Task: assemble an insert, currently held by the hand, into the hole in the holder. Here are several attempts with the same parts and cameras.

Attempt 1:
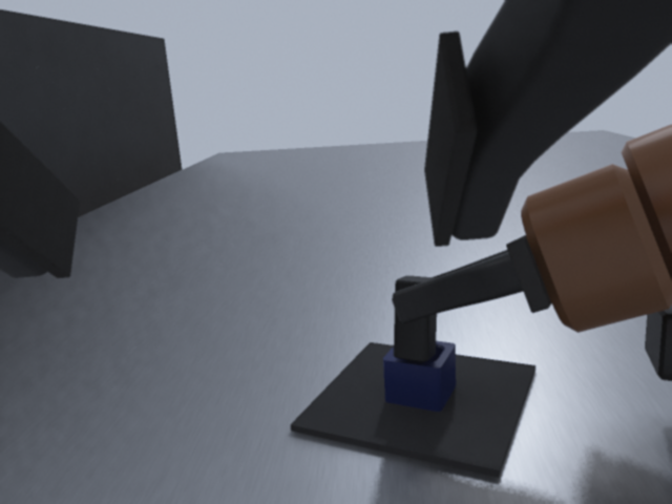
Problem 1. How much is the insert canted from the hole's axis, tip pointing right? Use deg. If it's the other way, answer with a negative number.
-3

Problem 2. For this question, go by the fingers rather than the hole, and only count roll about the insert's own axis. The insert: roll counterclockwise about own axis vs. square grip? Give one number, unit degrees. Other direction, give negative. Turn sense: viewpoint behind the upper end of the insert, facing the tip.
0

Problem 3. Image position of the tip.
(414, 356)

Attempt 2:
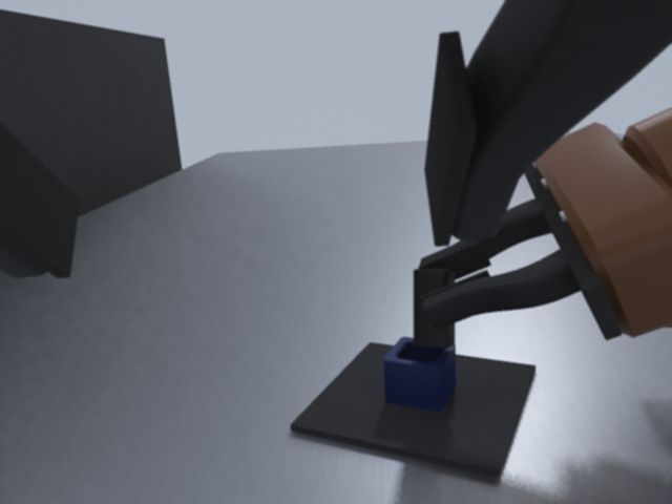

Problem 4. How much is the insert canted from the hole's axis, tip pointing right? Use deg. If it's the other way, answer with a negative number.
-2

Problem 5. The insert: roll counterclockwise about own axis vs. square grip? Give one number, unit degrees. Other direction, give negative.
-22

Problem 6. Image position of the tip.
(434, 346)

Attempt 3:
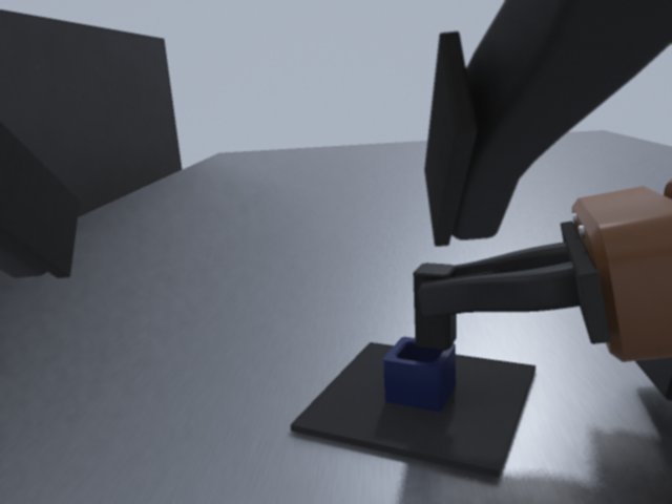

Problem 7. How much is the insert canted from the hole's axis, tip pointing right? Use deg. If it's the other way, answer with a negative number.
0

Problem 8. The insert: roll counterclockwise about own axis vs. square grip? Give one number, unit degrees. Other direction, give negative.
-8

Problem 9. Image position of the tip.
(436, 342)

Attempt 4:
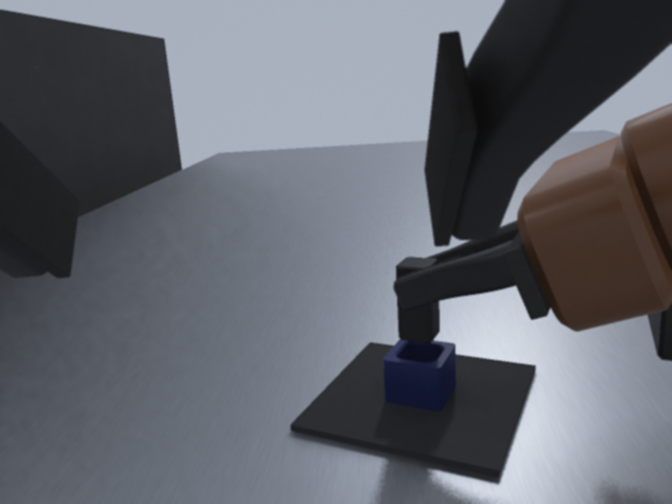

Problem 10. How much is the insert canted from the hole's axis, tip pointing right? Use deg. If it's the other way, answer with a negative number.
0

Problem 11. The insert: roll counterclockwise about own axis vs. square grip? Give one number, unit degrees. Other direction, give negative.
0

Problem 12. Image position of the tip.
(419, 335)

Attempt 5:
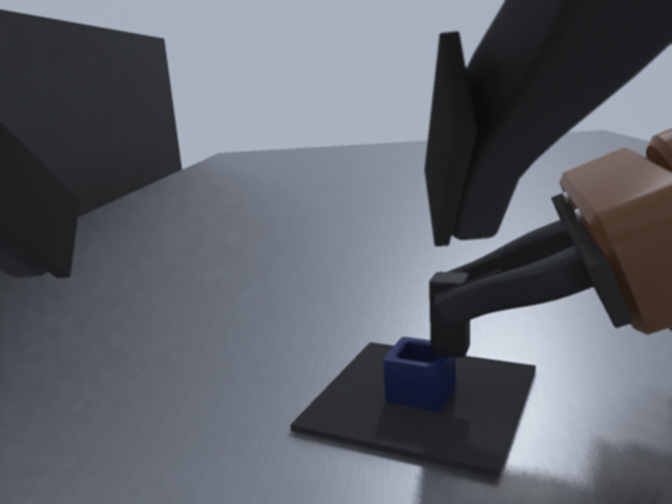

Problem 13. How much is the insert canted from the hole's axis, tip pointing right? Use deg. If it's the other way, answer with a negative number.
0

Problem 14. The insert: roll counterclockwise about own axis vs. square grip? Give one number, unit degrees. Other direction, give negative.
-9

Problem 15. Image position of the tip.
(450, 349)

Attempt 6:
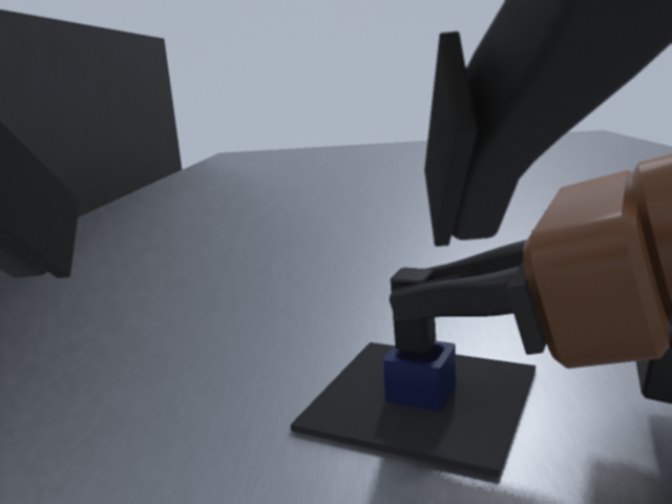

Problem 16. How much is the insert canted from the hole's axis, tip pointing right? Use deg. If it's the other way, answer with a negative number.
1

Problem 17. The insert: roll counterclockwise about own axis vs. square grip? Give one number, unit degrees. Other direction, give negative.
0

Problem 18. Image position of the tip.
(415, 344)

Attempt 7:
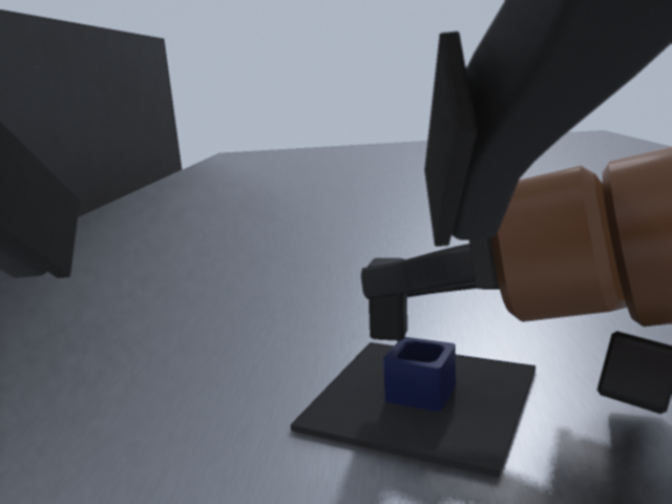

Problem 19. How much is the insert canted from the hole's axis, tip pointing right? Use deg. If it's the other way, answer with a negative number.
-1

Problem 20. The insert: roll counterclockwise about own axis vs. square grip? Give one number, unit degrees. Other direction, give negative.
15

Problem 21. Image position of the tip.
(389, 334)

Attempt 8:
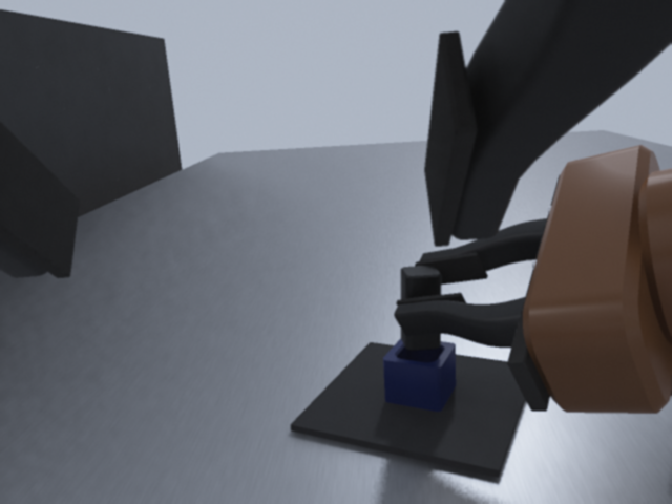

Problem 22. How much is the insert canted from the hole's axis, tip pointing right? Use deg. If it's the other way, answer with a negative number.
-2

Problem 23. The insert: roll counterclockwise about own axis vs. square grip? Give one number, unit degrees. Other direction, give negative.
32

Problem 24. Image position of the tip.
(420, 343)
